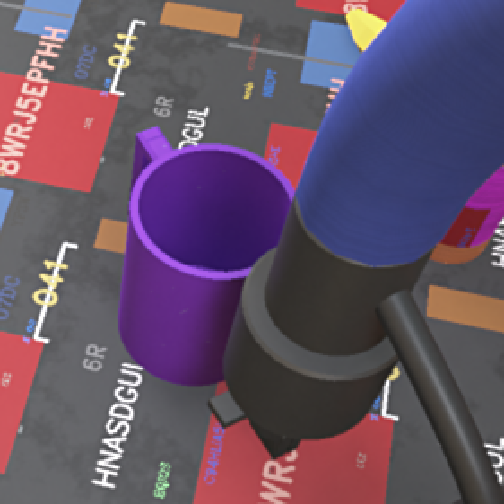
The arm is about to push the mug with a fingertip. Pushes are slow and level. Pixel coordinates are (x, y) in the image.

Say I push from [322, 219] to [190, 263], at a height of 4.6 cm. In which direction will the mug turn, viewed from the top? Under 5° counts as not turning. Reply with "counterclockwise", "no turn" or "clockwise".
no turn
